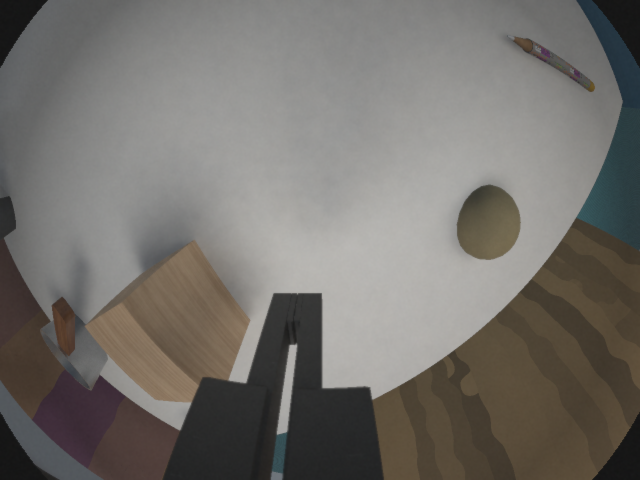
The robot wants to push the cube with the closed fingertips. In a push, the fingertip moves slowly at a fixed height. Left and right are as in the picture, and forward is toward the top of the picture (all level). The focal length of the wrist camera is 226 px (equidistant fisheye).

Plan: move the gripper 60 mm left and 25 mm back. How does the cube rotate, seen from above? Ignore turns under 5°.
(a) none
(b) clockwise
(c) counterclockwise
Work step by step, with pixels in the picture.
The push goes from (298, 304) to (186, 334).
In the picture, it goes mostly left.
The center of mass is at (167, 326). Projected to the push's height, it's at (160, 336).
The push's line passes through the center of mass.
Pushing left, through the center of mass, slides it with almost no turn.
Answer: a

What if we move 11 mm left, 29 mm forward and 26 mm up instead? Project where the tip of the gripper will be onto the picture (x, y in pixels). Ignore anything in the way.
(236, 272)

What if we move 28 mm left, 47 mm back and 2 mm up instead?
(251, 372)
